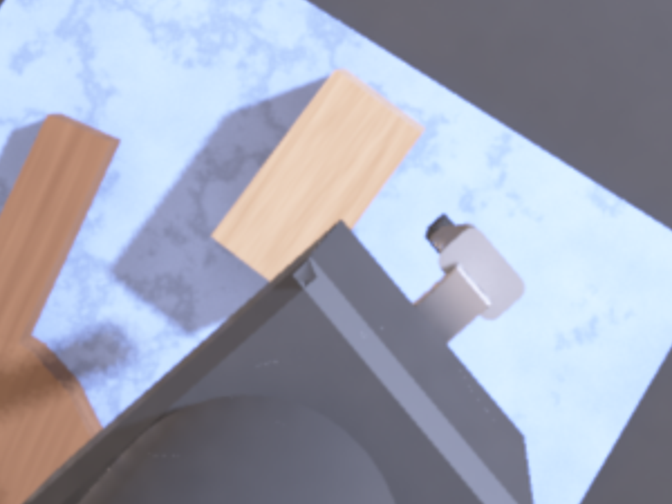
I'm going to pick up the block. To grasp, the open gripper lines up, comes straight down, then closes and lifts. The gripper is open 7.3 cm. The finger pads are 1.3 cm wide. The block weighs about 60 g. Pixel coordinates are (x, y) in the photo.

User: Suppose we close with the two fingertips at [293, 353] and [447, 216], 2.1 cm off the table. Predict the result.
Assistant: The fingers miss it, and close on air.
